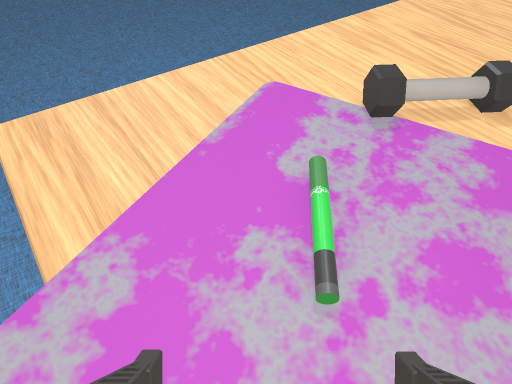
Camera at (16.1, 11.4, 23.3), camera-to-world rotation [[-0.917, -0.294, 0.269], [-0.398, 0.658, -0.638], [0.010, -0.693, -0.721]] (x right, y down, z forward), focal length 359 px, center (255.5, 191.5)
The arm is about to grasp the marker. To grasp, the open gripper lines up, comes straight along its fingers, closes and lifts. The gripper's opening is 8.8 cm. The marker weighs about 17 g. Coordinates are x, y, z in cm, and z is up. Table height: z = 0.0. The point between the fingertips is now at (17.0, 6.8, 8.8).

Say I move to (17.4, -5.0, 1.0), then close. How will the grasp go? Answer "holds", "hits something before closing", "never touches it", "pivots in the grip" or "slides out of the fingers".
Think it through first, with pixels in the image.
Open fingertips: (266, 247) and (383, 248)
Their height above the table: 1.0 cm
Way in: clear.
The fingers overlap it by 1.4 cm from their tips.
Width at the pads: 1.5 cm
Once gripped, the pads press on it about 5° from head-on.
Weight: about 17 g
Center of mass: (321, 218)
The pads can hold that.
Answer: holds
